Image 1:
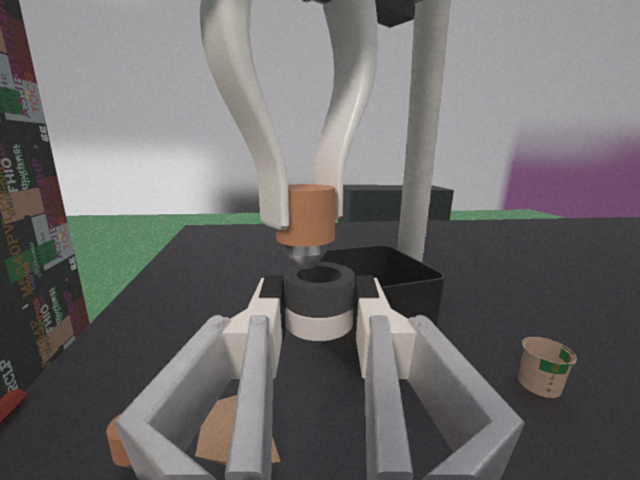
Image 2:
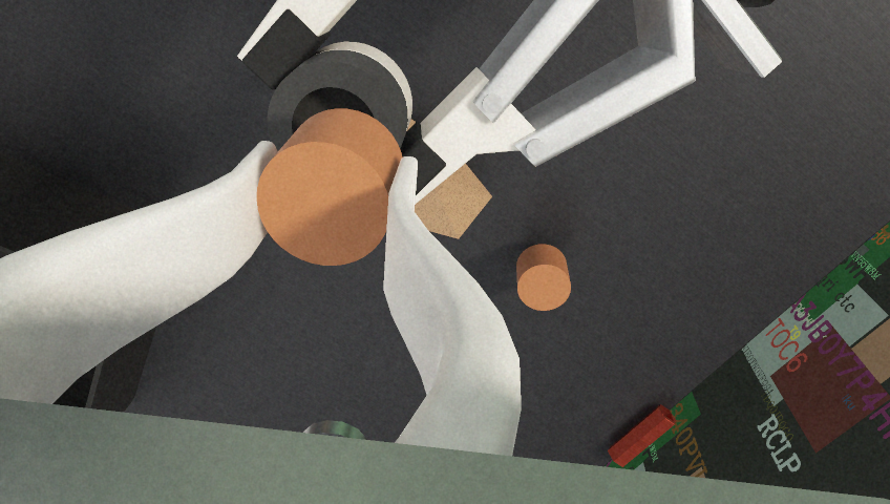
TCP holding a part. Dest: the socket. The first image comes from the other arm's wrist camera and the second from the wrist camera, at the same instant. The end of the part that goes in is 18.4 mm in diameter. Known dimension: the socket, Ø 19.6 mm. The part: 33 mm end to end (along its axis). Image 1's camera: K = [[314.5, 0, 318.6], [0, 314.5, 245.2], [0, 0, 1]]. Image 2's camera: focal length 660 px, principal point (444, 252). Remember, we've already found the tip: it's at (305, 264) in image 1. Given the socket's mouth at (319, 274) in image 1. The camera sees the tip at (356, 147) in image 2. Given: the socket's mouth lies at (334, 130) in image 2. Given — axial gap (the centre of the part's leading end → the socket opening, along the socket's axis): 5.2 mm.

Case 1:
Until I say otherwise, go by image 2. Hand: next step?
Shift the part 5.8 mm left and 2.1 mm up in the image. Then slide it straight in.
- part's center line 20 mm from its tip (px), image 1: (305, 218)
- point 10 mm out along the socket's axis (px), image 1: (319, 252)
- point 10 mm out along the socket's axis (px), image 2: (324, 144)
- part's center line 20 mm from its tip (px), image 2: (337, 180)
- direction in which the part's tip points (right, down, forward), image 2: [0.06, -0.46, 0.88]
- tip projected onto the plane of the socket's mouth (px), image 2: (360, 139)
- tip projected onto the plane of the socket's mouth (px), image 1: (306, 276)
